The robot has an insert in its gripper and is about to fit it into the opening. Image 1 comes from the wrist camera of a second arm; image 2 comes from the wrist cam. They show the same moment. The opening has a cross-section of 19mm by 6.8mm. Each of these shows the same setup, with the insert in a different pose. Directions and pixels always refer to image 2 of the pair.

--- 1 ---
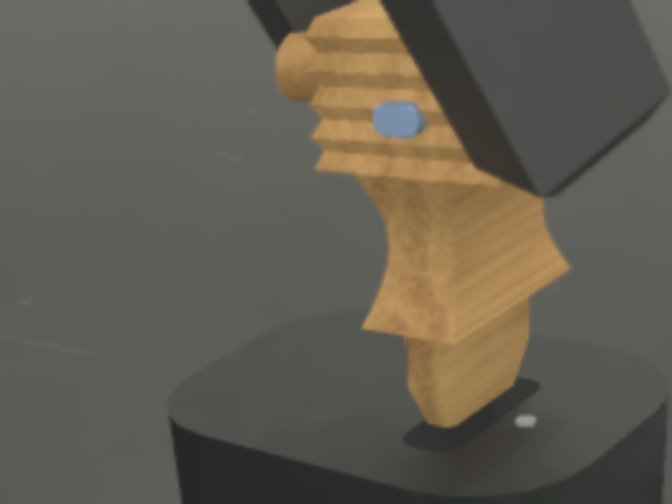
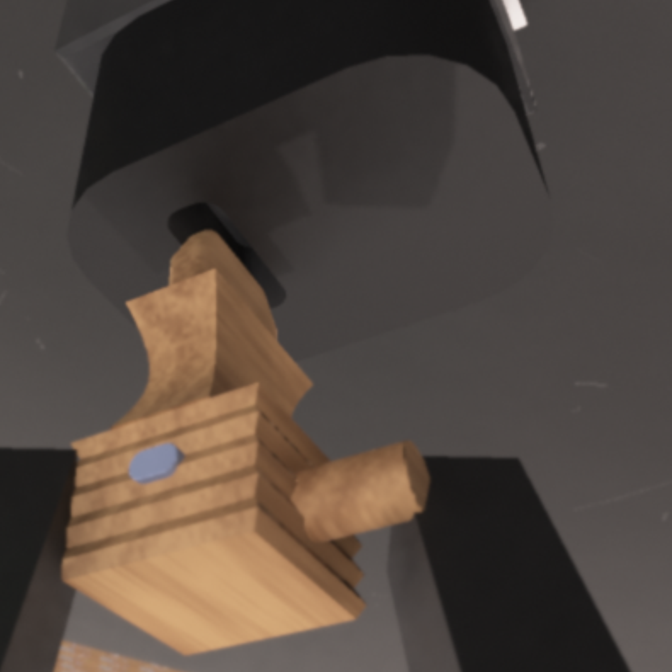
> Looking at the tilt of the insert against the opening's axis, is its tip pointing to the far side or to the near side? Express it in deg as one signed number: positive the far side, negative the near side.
0
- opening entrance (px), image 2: (229,261)
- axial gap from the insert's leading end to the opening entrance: 1.3 mm

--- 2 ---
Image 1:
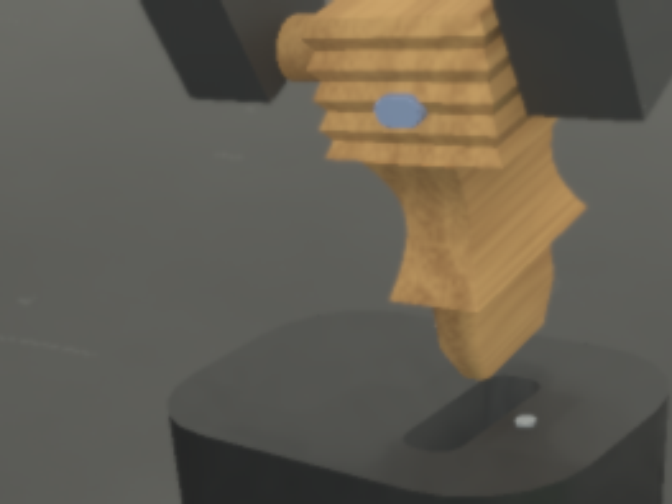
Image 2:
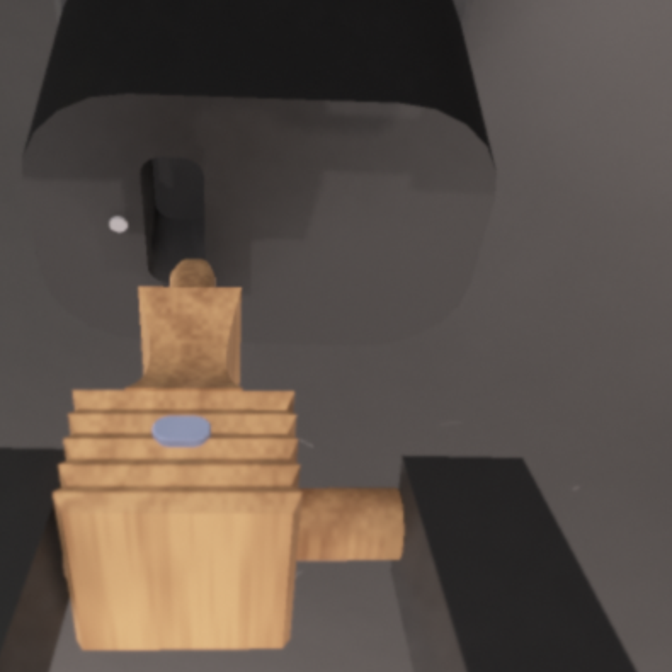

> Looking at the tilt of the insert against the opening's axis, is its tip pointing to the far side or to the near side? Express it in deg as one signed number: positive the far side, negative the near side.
10
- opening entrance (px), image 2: (174,224)
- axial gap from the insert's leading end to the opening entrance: 3.1 mm

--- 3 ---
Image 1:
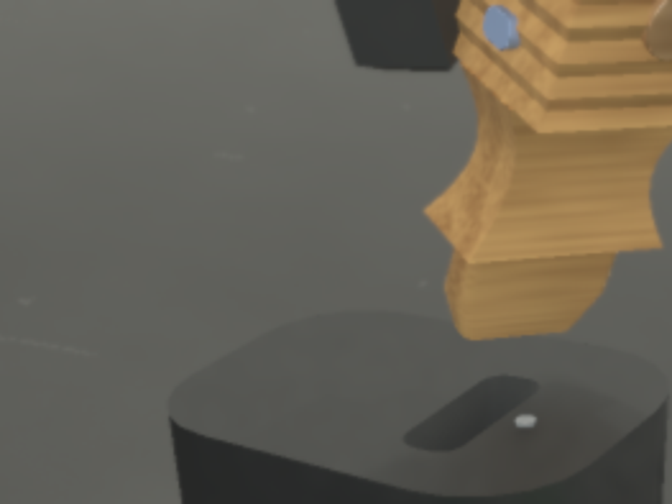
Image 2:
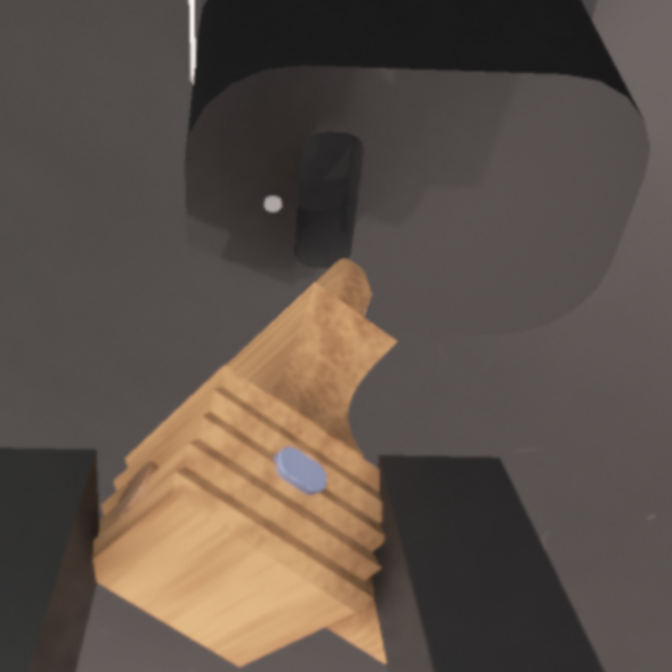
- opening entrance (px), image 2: (327,204)
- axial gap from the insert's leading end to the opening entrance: 6.4 mm
